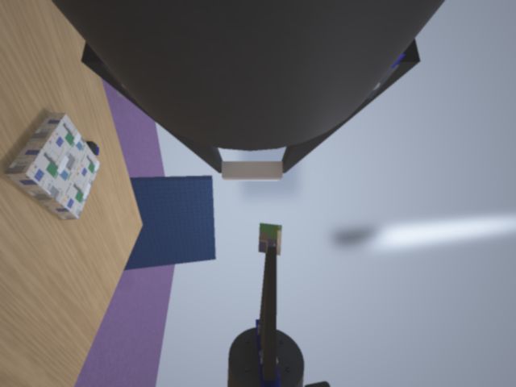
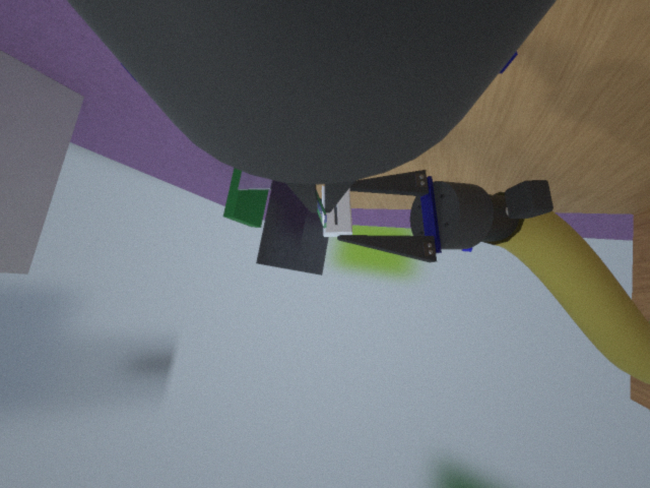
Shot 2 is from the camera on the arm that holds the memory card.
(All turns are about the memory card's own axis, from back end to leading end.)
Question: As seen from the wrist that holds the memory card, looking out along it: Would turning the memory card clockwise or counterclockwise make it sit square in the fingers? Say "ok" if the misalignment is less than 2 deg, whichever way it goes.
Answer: Clockwise

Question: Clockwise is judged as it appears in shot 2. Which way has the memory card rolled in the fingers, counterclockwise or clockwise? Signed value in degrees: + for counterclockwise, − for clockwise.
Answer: 20

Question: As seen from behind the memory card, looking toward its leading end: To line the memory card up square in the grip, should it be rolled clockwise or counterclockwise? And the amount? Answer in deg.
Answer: Clockwise, 20 deg
